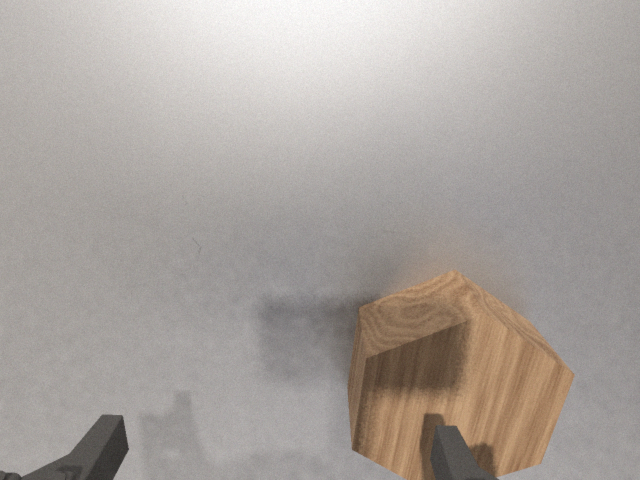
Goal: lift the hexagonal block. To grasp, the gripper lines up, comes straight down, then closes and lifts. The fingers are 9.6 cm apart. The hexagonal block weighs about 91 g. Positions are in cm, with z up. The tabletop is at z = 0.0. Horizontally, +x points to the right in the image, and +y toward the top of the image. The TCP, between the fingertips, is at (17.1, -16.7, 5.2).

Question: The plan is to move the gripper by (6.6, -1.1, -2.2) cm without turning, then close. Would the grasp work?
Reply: Yes

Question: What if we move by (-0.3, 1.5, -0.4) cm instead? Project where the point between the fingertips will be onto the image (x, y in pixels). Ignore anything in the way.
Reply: (270, 389)

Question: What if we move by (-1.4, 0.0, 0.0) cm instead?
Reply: (233, 437)

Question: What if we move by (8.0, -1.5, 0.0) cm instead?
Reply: (527, 474)

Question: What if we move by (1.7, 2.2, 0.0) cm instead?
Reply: (335, 382)

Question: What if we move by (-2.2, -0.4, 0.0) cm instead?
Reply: (211, 447)

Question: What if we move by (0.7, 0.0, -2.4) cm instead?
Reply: (304, 384)
